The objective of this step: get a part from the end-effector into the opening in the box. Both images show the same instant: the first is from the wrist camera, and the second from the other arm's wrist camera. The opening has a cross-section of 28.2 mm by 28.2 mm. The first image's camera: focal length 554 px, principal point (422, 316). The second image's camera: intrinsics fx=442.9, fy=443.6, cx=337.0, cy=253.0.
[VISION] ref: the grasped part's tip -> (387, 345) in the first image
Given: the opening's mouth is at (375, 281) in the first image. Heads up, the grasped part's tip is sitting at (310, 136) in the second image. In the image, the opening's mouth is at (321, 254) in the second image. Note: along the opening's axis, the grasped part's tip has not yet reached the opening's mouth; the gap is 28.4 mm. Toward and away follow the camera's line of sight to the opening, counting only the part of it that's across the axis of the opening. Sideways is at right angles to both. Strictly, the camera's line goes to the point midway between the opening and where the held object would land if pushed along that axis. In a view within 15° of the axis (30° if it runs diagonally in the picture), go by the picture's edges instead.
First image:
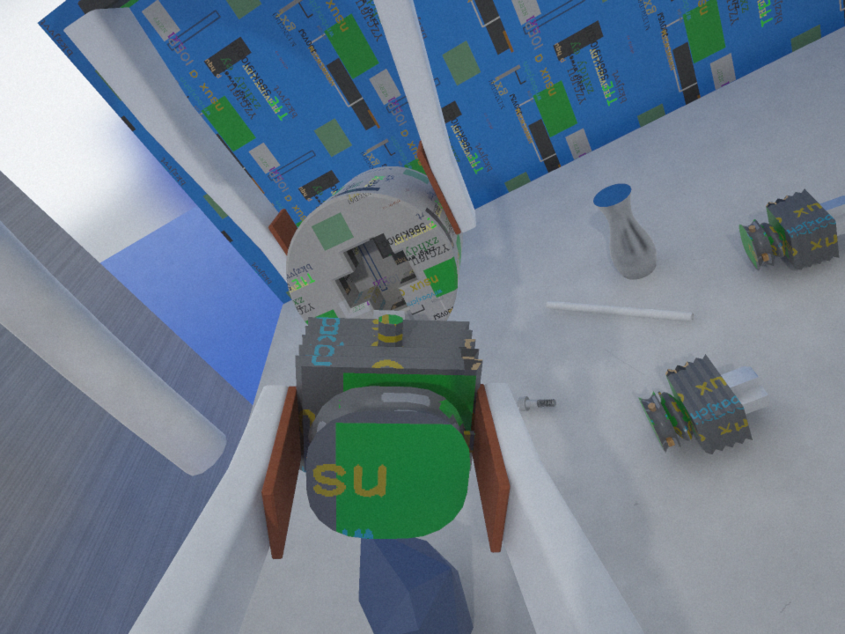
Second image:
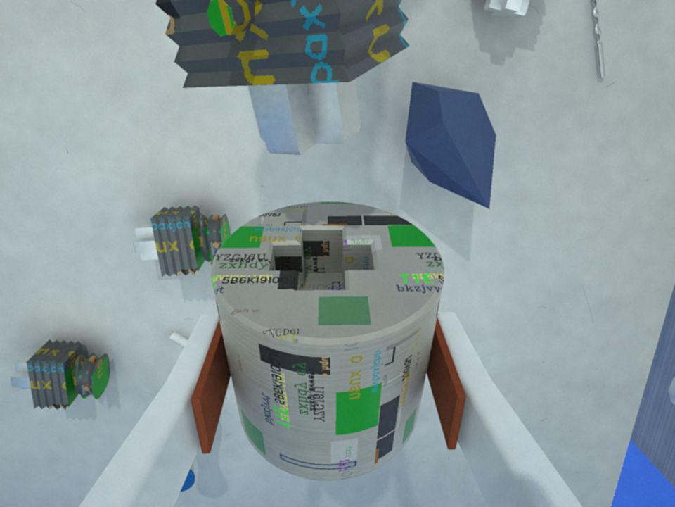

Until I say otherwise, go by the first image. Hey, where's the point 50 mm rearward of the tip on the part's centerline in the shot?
(388, 436)
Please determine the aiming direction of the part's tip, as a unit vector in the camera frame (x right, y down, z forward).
[-0.06, -0.39, 0.92]
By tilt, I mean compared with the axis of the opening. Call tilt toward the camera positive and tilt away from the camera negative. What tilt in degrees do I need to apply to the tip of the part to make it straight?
+5°
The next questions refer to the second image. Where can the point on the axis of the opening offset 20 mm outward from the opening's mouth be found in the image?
(320, 189)
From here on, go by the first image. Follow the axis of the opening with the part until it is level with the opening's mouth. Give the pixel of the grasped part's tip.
(399, 311)
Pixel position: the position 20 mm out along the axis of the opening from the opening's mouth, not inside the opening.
(364, 302)
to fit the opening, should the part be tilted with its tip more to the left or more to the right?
right
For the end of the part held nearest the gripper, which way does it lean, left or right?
right
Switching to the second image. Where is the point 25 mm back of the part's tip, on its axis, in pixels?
(291, 33)
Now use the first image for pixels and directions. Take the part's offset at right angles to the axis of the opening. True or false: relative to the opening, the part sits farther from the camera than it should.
True
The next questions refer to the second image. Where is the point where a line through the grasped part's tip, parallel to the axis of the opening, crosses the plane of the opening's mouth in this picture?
(313, 227)
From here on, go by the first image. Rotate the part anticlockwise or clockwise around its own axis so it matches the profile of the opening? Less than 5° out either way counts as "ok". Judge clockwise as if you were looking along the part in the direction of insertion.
Anticlockwise
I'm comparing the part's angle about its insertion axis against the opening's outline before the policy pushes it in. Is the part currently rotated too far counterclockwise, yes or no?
No.
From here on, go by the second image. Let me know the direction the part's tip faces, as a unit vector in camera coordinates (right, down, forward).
[0.15, 0.83, 0.54]
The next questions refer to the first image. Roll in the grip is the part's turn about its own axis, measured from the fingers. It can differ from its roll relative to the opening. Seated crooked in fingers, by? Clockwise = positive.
+2°
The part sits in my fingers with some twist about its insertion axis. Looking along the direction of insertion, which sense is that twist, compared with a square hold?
Clockwise
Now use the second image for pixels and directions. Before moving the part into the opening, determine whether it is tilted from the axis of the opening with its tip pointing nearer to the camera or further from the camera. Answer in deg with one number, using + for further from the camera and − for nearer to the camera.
-3
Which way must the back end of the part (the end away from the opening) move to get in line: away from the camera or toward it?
Toward it
